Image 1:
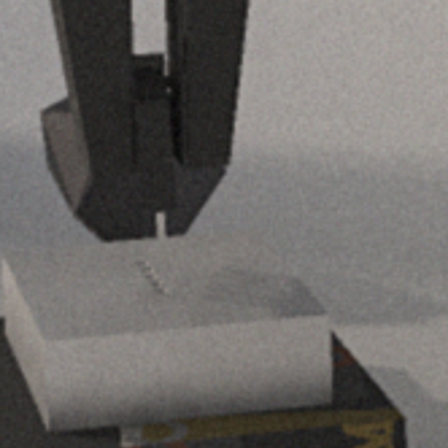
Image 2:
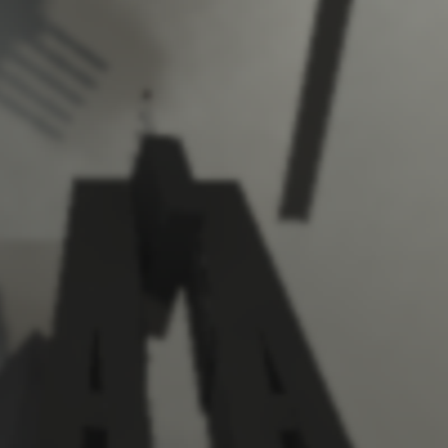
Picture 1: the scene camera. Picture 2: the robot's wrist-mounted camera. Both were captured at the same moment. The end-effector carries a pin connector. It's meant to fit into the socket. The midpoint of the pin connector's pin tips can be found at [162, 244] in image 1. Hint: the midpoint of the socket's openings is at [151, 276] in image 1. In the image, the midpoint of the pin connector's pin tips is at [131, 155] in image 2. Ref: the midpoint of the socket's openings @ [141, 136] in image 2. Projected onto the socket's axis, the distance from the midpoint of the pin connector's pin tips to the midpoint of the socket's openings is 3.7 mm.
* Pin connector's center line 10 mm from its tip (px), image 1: [156, 158]
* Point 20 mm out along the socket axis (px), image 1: [143, 94]
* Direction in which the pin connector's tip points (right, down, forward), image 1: [0.08, 0.95, 0.31]
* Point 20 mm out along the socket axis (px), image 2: [159, 285]
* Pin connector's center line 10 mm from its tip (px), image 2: [148, 215]
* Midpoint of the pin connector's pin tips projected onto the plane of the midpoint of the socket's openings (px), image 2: [128, 130]
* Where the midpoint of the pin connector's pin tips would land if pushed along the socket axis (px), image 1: [163, 277]
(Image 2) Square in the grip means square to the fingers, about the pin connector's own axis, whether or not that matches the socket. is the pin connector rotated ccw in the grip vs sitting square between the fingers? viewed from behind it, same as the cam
no
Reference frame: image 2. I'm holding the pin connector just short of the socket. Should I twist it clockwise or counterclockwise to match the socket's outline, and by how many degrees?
Counterclockwise, 10 degrees.
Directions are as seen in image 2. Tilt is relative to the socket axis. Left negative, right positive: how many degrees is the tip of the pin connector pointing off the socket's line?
-5°
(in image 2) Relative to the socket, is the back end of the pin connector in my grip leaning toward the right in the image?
Yes
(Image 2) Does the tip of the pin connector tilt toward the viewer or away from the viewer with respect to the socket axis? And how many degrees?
8 degrees away
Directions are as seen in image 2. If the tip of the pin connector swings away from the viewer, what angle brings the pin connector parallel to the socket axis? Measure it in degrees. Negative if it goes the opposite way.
-8
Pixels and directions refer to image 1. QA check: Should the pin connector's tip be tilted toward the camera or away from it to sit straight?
The tip should be tilted 9° toward the camera.
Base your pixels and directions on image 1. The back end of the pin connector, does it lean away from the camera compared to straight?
No
